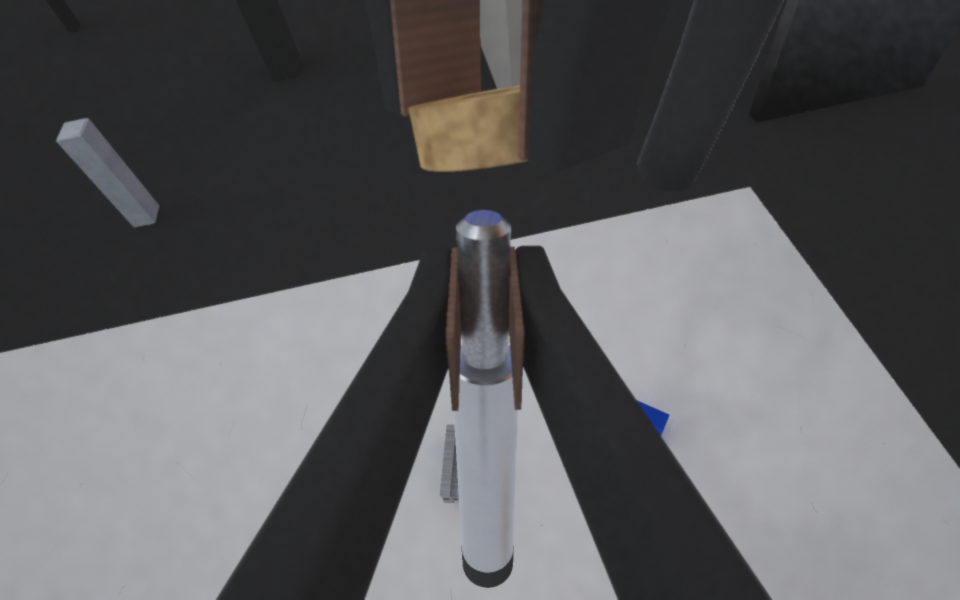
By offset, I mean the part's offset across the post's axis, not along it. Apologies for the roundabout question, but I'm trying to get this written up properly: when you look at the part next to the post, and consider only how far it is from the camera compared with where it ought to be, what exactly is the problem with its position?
It's too far from the camera

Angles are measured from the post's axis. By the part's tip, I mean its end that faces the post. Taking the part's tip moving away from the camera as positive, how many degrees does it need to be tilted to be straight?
12.3°

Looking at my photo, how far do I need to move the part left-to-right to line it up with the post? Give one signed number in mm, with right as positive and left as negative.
-3.8 mm

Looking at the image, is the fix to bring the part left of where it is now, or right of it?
The fix is to bring it left.

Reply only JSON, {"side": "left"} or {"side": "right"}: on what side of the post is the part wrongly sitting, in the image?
{"side": "right"}

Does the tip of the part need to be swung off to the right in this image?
No.

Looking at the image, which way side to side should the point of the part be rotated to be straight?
Left

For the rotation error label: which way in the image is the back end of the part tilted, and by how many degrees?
Left, 9.0°
